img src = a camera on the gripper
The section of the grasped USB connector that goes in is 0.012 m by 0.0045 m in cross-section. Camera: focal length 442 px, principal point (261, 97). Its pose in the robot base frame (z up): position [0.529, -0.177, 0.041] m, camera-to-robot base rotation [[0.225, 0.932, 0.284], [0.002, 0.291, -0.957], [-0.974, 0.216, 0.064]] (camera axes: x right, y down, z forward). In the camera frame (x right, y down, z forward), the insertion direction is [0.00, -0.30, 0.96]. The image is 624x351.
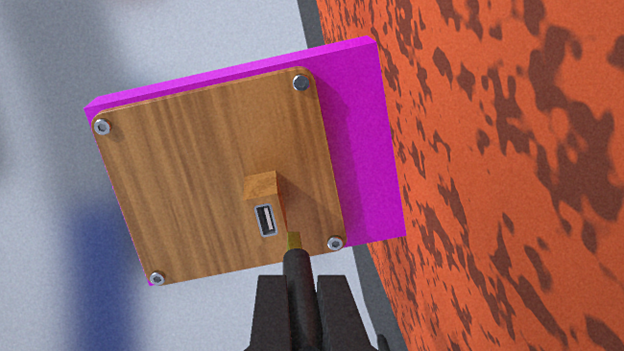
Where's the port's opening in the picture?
(266, 220)
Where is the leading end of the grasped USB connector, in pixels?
(292, 245)
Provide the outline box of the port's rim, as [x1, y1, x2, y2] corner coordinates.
[256, 205, 276, 235]
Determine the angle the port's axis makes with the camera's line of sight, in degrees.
33
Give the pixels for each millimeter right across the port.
2.6
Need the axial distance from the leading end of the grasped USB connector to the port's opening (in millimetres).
11.0
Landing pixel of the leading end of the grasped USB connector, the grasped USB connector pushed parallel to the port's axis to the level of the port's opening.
(290, 227)
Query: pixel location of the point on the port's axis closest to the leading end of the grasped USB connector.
(266, 237)
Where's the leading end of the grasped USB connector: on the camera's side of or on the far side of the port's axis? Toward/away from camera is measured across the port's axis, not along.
far side
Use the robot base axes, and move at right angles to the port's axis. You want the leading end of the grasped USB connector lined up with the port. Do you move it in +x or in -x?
-x
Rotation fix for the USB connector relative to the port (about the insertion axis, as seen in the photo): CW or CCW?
CCW
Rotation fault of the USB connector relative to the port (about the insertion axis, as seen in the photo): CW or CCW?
CW
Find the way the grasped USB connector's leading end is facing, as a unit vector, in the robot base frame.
[-0.05, -1.00, 0.00]
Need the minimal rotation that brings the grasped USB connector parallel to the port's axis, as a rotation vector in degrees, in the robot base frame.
[0, 0, 2]
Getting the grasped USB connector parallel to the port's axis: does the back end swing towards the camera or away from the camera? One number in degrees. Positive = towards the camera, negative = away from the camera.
2
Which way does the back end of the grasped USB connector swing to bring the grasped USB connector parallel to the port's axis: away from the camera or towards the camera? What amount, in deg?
2° towards
